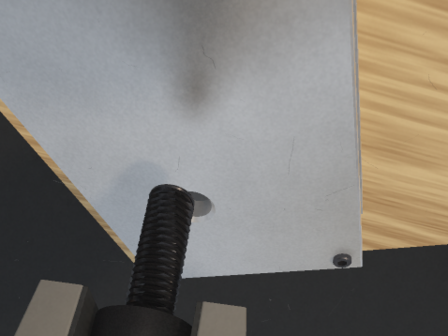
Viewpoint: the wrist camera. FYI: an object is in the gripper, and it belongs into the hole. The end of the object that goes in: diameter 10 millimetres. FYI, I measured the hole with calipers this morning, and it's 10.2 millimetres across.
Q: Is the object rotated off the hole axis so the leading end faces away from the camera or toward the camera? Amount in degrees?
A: 3 degrees toward
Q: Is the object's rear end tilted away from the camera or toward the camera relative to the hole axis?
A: away
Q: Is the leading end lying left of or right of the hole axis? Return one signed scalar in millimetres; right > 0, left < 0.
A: -5.1
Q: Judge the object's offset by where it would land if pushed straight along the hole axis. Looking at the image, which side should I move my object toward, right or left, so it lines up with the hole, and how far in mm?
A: Right, 5.1 mm
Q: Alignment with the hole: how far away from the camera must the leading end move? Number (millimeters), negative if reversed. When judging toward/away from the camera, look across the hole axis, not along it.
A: 20.3
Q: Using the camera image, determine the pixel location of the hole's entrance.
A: (192, 207)
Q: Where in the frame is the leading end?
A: (172, 198)
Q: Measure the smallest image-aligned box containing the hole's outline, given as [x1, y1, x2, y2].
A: [174, 194, 211, 219]
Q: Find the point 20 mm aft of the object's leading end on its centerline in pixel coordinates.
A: (155, 283)
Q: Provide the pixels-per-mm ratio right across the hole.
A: 3.7
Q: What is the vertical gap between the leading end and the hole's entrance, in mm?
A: 15.3
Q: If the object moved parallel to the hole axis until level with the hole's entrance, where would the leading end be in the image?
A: (184, 144)
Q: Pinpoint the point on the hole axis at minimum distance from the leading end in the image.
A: (183, 255)
